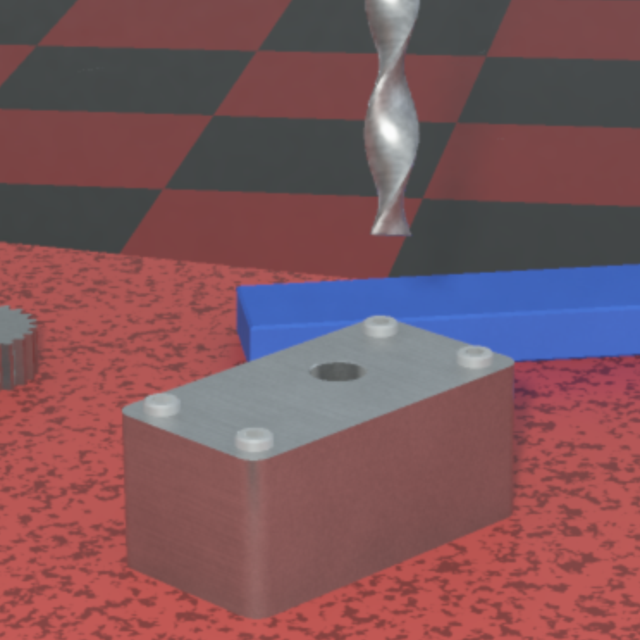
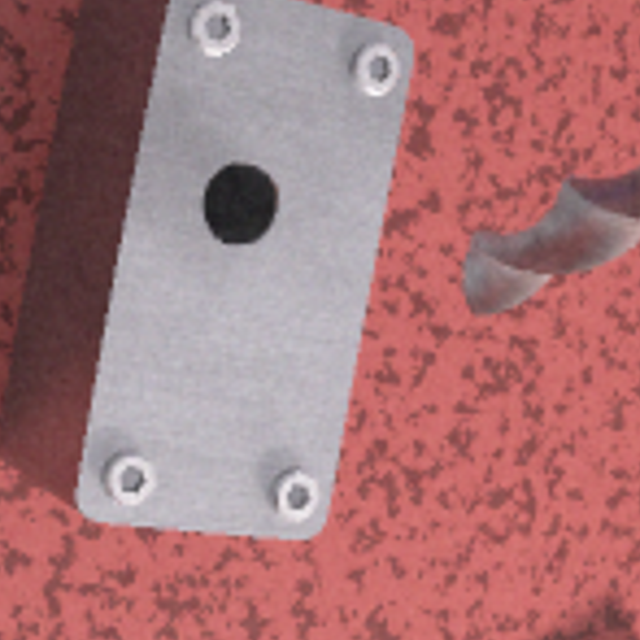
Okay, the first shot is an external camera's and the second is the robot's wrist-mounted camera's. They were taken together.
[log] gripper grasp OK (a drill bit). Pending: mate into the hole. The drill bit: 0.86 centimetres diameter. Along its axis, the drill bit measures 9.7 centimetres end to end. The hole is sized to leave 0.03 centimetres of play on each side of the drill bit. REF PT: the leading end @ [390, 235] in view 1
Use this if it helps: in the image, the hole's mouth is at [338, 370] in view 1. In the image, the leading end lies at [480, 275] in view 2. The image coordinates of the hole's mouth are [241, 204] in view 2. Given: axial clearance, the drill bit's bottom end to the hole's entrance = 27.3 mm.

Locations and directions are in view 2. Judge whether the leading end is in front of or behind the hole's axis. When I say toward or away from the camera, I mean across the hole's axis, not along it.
Behind
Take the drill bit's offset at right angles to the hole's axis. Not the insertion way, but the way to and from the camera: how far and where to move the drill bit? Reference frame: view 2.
14 mm closer to the camera
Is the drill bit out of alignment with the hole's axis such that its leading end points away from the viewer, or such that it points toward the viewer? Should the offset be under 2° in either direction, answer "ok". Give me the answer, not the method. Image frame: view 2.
Away
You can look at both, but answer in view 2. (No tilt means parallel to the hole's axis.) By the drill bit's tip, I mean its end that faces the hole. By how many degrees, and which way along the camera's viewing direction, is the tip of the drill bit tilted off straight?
15.2° away from the camera
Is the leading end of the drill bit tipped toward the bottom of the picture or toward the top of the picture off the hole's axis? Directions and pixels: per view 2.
Down
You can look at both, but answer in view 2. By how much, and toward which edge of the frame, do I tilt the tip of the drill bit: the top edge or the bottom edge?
15.9° toward the top edge
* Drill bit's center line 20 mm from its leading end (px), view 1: [391, 108]
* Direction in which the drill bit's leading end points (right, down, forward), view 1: [-0.01, 1.00, -0.04]
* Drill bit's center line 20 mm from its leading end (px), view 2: [562, 232]
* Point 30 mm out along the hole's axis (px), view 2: [381, 230]
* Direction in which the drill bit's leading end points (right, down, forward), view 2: [-0.40, 0.27, 0.87]
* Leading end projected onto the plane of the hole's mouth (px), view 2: [346, 248]
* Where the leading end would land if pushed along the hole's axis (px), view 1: [391, 397]
